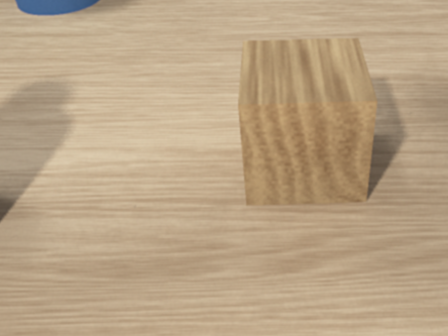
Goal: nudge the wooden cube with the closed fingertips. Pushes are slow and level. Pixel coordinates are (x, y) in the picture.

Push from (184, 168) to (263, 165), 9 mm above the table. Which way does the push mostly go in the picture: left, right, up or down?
right

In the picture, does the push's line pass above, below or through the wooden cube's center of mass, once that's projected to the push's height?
Below it

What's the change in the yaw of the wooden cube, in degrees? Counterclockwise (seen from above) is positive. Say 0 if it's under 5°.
21
